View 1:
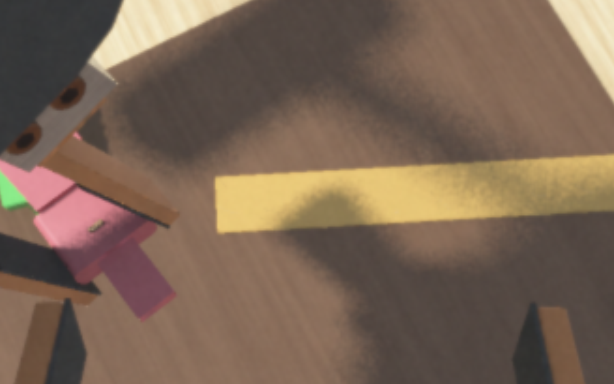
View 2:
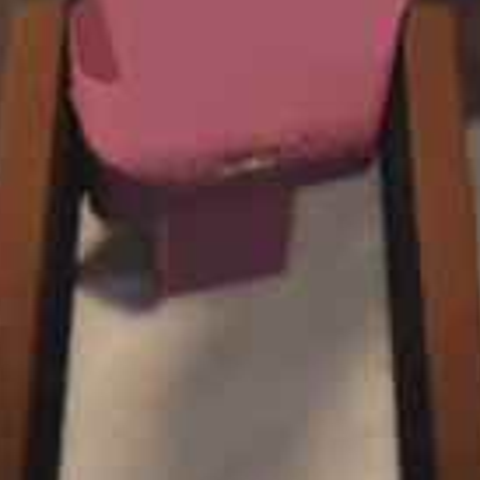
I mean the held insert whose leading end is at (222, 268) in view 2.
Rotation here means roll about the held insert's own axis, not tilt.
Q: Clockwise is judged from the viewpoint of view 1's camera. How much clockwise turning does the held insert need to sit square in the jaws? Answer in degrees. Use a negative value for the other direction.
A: -15

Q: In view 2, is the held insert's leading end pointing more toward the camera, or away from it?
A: away

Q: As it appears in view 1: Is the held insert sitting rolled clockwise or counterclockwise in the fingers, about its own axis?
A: clockwise
